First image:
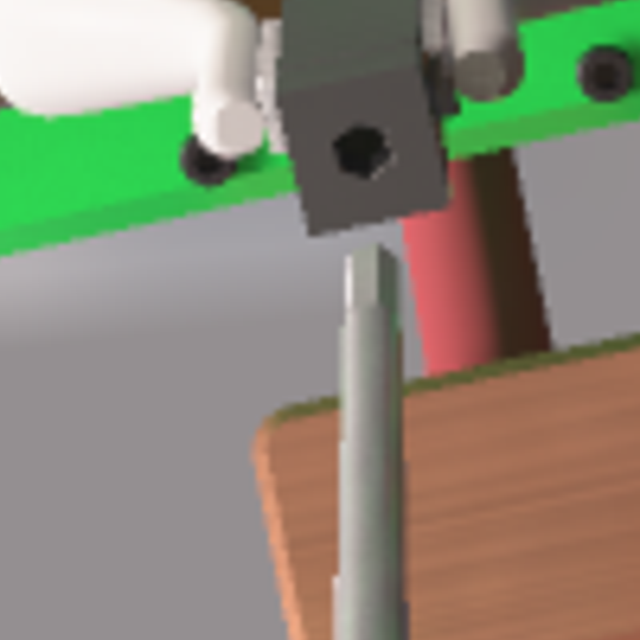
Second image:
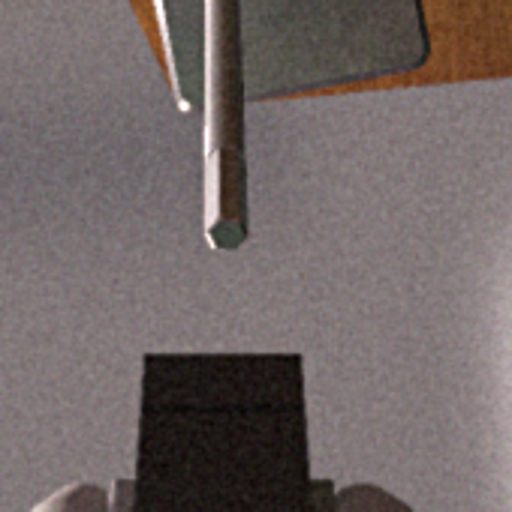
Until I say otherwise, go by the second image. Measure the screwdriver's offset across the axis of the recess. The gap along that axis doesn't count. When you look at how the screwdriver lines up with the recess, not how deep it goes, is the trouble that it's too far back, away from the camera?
No
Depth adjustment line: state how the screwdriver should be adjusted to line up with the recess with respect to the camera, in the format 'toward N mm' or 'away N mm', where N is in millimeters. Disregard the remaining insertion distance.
away 1 mm
